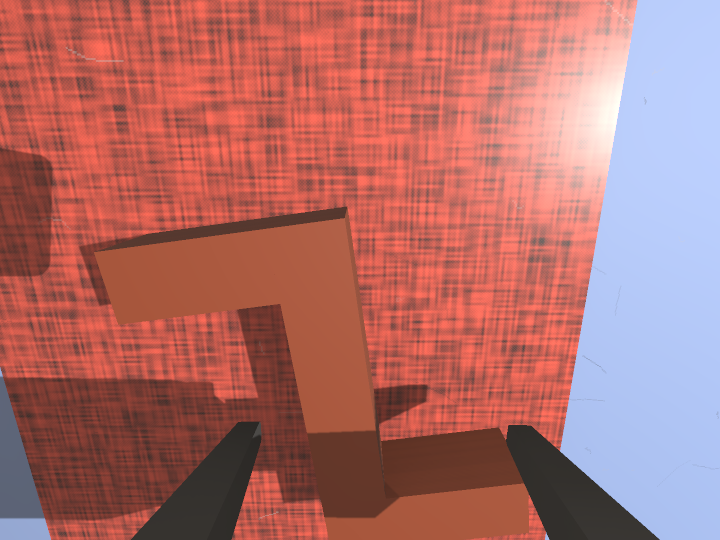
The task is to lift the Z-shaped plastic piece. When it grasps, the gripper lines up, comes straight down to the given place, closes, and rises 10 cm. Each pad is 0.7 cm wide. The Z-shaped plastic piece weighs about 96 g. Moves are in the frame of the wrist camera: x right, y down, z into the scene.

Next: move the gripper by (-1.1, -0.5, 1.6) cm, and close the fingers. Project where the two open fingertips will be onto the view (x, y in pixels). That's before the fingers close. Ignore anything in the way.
(242, 394) and (456, 397)

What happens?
It's held firmly, and lifts cleanly.
